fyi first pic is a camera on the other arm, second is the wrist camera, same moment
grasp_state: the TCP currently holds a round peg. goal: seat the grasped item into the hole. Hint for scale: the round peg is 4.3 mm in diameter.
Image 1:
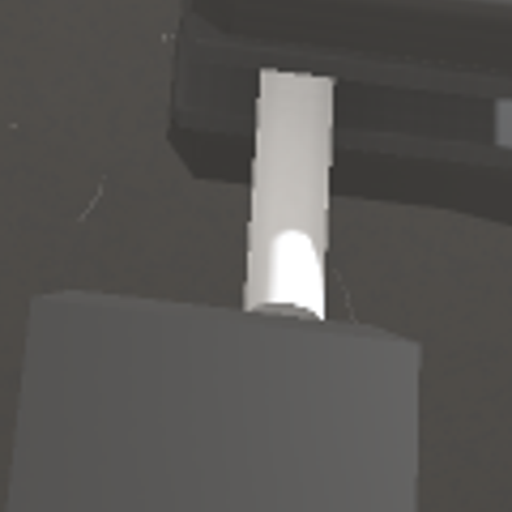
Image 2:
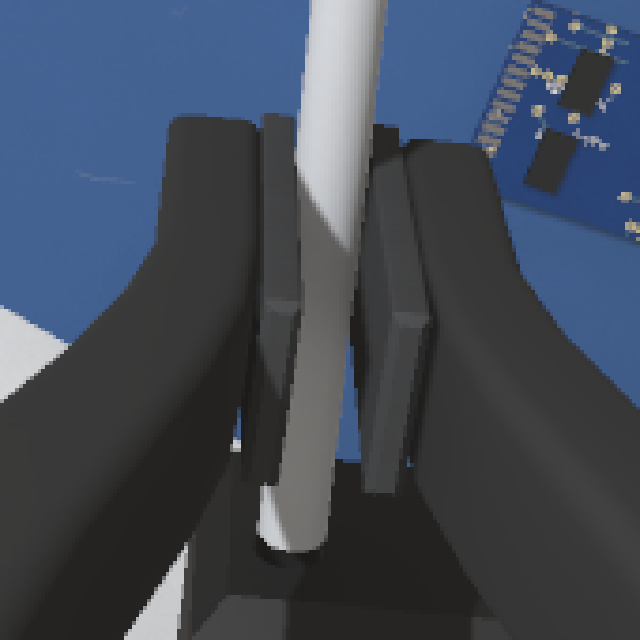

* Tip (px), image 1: (282, 321)
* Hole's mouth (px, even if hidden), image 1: (262, 349)
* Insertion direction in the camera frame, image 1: [-0.07, 0.89, -0.46]
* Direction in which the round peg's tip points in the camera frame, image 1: [-0.08, 0.90, -0.43]
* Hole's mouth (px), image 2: (288, 547)
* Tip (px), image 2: (292, 531)
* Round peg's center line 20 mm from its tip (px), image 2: (322, 248)
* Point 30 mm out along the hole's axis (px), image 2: (349, 118)
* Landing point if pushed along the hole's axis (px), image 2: (288, 556)
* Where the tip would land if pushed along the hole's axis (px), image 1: (281, 351)
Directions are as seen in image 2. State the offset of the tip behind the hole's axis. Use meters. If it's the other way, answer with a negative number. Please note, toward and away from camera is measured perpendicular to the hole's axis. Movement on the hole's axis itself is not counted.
-0.0010
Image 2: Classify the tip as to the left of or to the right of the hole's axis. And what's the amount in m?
Right, 0.0001 m
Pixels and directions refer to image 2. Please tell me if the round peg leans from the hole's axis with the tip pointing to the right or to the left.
Right
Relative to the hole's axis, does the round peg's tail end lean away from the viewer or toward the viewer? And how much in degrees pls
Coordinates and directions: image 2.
0°
